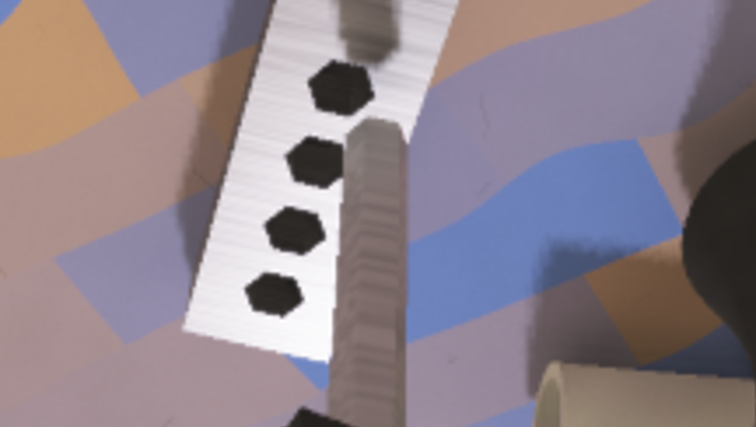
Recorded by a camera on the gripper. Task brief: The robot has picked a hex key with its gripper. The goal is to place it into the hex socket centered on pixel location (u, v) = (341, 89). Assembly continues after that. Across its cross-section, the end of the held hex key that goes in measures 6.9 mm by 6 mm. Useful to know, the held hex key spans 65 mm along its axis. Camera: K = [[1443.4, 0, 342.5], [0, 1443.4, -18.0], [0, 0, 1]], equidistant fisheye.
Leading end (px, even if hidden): (376, 138)
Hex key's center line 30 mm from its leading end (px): (369, 342)
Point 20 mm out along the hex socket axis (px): (337, 198)
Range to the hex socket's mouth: 15.7 cm
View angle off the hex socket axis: 32°
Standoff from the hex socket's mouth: 0.0063 m
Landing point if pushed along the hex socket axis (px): (376, 106)
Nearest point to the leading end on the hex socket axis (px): (340, 121)
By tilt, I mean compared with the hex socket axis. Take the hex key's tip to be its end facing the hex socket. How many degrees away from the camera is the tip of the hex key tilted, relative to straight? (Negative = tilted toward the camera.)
-4°
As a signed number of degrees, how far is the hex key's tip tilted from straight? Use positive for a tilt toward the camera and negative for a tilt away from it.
+4°
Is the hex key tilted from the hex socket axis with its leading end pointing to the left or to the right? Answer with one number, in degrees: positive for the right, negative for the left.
+1
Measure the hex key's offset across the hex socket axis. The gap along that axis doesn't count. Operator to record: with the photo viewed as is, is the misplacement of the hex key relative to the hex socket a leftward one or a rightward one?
Rightward
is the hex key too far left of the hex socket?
no
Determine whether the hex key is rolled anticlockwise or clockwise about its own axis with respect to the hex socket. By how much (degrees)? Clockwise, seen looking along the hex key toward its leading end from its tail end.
Anticlockwise, 2°
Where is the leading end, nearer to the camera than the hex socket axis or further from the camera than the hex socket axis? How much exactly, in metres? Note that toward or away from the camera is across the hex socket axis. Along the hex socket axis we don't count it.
Further, 0.0022 m
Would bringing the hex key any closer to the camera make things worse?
No
